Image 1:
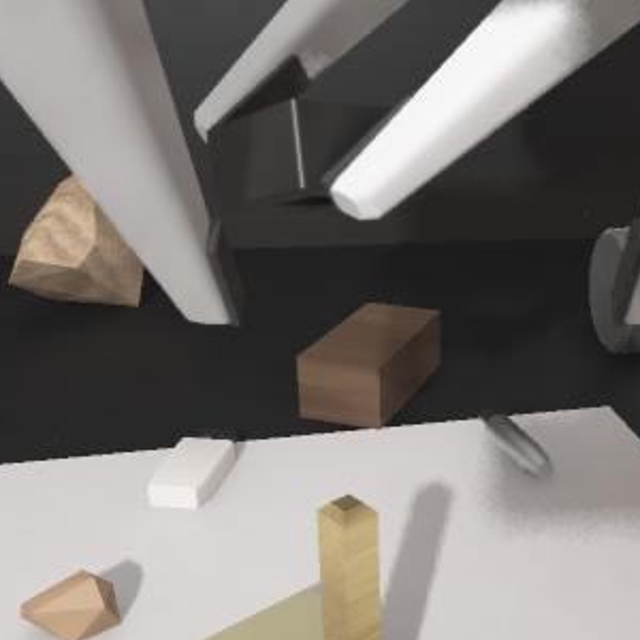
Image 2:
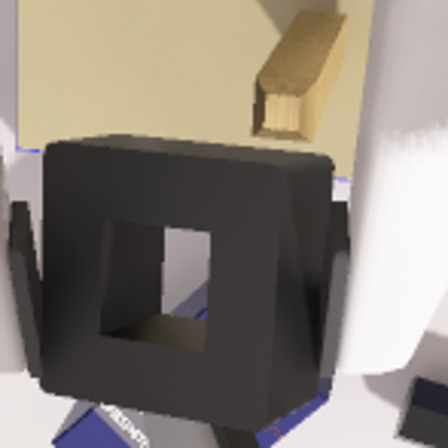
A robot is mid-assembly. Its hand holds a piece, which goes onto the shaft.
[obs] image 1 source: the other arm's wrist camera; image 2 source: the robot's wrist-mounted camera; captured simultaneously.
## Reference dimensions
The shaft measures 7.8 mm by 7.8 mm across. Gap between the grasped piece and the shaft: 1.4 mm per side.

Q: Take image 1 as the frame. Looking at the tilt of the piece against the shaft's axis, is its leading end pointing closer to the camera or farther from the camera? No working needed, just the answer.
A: Closer
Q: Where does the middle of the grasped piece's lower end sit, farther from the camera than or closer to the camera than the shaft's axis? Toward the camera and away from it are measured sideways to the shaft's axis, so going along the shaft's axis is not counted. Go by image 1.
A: Closer
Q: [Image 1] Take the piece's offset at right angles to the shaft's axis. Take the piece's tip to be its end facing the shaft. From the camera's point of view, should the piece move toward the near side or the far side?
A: Toward the far side.
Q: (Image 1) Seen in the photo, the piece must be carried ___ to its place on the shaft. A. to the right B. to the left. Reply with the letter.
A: A
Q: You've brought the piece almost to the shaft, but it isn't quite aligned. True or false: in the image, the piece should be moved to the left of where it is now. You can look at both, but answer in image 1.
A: False
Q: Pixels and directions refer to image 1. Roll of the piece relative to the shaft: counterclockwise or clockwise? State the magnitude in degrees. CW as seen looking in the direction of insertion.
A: 3° counterclockwise
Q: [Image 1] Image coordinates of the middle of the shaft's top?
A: (346, 502)
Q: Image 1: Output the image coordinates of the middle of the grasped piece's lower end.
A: (318, 201)
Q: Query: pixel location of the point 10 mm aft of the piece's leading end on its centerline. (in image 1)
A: (311, 136)
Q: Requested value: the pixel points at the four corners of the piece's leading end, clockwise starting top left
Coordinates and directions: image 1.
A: (212, 212), (301, 189), (425, 190), (332, 210)
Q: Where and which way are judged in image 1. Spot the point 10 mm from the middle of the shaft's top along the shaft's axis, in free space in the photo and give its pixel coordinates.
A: (344, 453)
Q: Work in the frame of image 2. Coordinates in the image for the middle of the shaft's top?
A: (282, 112)
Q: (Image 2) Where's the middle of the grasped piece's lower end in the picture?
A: (213, 266)
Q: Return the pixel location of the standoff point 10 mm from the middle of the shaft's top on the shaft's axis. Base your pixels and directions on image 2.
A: (272, 130)
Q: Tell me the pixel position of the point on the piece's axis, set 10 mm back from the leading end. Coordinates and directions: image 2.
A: (165, 282)
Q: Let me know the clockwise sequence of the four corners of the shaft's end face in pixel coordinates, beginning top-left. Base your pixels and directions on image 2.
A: (266, 94), (300, 97), (297, 131), (263, 128)
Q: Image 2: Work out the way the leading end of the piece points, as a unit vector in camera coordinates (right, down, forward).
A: [0.44, -0.23, 0.87]
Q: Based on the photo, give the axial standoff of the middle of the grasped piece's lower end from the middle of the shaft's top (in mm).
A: 54.8
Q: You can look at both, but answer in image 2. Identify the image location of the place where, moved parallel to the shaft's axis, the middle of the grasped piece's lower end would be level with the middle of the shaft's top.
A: (278, 134)
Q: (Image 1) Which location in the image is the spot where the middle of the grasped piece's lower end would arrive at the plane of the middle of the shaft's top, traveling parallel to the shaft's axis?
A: (333, 508)
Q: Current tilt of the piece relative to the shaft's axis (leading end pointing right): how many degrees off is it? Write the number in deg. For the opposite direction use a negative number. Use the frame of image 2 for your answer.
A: 17
